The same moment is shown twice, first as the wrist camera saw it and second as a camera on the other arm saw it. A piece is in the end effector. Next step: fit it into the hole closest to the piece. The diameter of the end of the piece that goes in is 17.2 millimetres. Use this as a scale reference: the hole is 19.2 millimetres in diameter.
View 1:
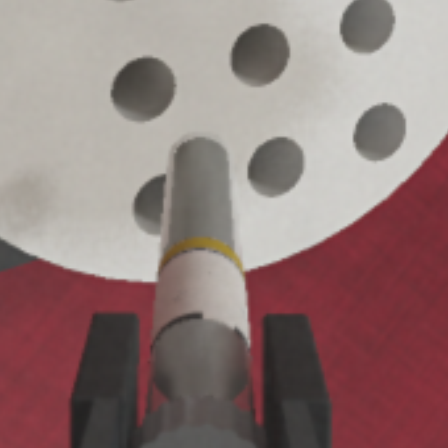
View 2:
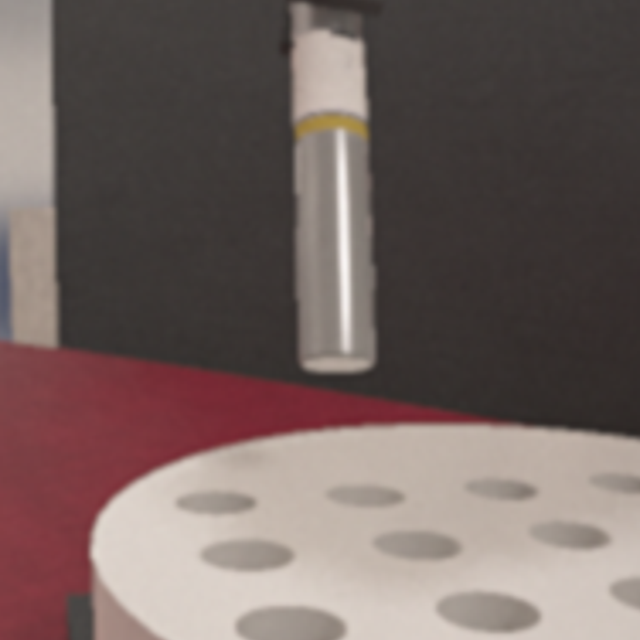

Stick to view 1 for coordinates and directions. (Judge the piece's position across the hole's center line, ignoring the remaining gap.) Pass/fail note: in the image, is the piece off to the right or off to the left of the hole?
Off to the right
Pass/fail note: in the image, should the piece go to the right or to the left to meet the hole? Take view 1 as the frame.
To the left
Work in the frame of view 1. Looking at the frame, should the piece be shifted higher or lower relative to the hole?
Higher
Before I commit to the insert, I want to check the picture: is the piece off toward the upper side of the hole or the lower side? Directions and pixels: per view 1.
It's off toward the lower side in the picture.
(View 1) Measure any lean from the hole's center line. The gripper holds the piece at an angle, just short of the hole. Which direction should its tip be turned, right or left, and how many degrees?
Left, 21.3 degrees
